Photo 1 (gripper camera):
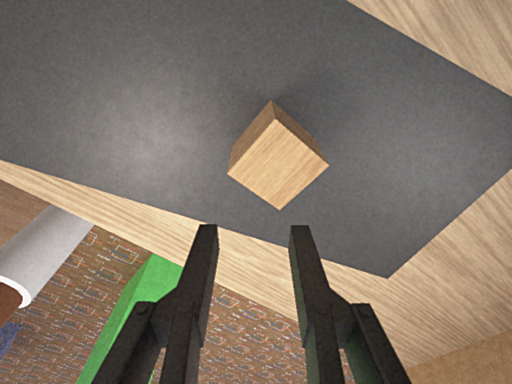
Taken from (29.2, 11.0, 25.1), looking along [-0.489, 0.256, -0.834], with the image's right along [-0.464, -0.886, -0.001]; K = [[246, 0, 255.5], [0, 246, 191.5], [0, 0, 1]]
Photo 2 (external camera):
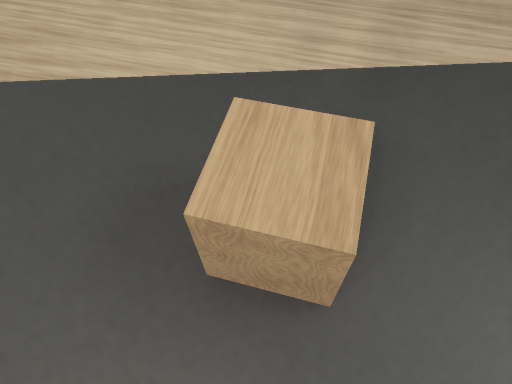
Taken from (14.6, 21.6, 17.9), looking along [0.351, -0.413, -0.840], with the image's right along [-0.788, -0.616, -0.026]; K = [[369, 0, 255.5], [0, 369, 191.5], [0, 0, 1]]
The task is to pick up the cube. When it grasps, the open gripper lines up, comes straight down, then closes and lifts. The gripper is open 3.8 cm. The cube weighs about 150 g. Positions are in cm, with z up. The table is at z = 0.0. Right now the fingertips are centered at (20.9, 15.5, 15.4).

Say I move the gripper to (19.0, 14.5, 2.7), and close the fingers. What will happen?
A finger hits the cube on the way in.

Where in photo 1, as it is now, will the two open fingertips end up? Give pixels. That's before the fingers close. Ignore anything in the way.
(253, 156) and (291, 156)

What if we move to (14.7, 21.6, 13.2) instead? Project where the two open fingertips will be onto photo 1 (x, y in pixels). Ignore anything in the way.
(198, 294) and (246, 294)

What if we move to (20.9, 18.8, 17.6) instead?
(156, 291) and (232, 292)

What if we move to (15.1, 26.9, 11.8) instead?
(149, 294) and (192, 294)

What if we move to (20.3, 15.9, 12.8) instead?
(223, 217) and (282, 218)

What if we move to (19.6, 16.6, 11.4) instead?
(221, 214) and (275, 215)

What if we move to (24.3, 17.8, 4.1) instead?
(191, 130) and (234, 131)

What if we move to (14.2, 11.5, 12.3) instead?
(319, 249) and (370, 250)

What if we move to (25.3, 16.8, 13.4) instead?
(157, 166) and (229, 167)
